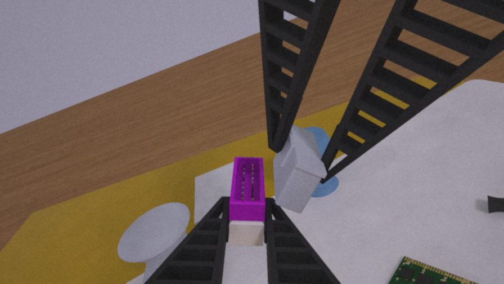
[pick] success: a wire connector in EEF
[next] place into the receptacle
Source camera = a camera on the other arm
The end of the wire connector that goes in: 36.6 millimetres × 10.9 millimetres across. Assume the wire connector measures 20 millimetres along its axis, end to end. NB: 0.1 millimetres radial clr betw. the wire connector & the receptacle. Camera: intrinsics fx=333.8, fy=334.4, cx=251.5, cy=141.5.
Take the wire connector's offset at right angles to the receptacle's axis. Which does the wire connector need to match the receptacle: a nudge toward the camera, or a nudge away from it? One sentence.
It needs a nudge away from the camera.
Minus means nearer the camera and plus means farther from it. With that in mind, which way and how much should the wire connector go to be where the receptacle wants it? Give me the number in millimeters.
+11 mm
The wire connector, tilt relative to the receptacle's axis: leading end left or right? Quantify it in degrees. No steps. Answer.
21 deg left
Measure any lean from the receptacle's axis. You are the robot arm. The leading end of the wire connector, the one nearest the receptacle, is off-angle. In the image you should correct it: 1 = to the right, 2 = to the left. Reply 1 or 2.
1
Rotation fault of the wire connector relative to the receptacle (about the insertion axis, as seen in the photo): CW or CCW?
CW
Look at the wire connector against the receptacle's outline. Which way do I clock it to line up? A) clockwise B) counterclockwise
B
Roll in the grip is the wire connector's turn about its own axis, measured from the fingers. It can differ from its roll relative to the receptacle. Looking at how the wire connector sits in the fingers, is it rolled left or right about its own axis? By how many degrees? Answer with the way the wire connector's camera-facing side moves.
31 deg right
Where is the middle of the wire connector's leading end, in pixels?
(285, 184)
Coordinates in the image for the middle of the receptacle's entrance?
(248, 177)
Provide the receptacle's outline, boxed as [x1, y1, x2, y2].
[233, 158, 261, 201]
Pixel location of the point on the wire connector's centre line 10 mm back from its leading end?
(295, 164)
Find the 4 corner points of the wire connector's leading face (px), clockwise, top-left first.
(272, 159), (293, 168), (301, 214), (274, 204)
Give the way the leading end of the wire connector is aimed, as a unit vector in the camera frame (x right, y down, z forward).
[-0.39, 0.84, 0.39]
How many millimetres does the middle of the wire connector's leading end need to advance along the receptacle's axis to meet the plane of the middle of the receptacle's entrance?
5 mm
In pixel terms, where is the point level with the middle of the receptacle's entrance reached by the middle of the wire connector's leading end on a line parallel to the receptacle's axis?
(284, 193)
